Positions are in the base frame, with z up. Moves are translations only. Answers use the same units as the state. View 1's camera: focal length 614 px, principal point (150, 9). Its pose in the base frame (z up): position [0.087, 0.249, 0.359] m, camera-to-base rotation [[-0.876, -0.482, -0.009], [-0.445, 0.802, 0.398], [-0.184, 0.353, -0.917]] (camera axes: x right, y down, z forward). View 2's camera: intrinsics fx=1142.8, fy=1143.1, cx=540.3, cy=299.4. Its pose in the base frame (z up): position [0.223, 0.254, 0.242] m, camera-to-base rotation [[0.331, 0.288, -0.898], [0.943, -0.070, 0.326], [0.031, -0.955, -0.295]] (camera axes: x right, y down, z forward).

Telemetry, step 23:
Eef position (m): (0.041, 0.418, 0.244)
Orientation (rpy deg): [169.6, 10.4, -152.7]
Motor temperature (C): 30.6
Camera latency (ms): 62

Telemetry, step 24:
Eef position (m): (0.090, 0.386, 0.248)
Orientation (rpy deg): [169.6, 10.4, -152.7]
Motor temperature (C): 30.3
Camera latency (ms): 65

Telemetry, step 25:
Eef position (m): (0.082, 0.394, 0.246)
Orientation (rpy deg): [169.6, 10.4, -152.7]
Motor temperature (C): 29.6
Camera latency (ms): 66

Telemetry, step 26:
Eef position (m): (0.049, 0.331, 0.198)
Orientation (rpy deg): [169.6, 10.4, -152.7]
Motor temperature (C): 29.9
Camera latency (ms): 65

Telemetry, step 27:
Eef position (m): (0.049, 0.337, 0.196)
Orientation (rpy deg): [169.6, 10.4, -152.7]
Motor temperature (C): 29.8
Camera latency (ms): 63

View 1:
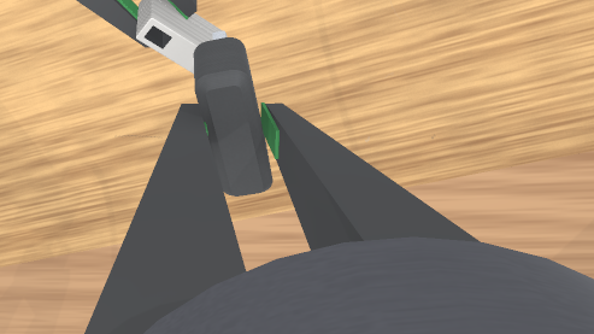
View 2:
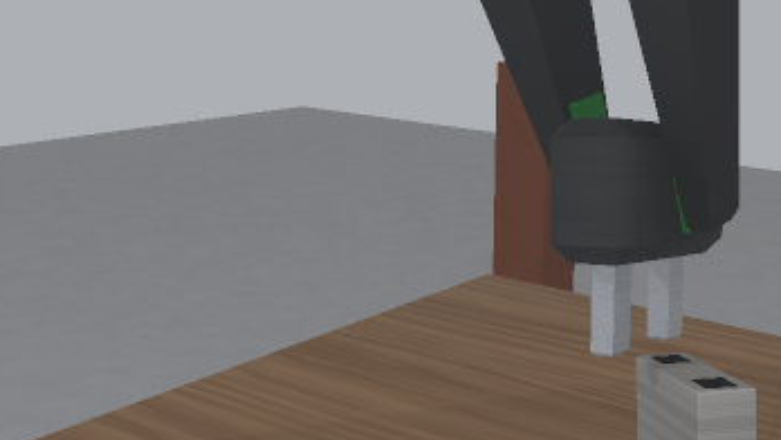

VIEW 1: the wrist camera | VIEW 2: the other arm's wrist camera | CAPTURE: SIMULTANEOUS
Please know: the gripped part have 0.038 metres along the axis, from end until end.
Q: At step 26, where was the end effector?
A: (0.049, 0.331, 0.198)
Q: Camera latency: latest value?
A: 63 ms
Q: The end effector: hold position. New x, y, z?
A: (0.049, 0.337, 0.196)
